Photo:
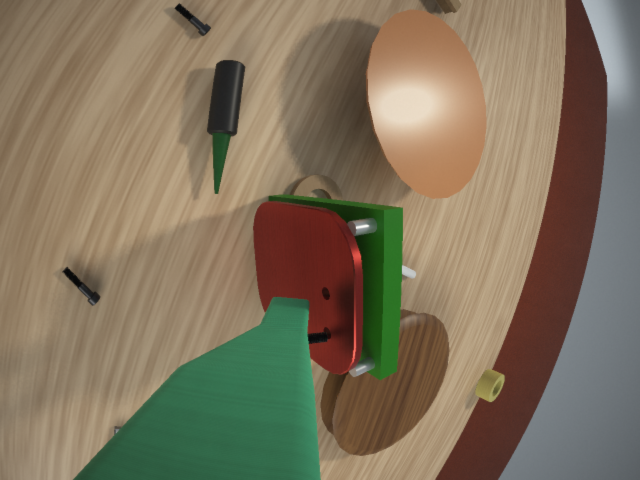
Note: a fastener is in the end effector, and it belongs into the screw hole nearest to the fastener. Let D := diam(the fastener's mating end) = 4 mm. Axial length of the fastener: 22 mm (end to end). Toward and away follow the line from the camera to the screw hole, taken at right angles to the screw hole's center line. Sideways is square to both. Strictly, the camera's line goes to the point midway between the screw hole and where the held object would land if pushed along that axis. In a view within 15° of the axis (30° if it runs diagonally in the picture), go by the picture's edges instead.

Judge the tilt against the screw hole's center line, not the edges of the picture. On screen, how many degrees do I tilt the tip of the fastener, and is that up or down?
12°, up
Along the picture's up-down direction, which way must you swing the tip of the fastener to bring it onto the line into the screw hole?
Upward
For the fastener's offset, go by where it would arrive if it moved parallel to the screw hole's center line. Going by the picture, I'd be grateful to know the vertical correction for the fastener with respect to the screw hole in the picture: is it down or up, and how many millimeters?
Up, 1 mm
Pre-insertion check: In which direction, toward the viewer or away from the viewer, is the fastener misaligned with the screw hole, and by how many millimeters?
Toward the viewer, 1 mm
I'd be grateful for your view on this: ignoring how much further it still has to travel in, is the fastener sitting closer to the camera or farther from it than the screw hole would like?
closer
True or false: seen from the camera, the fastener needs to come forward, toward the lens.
False
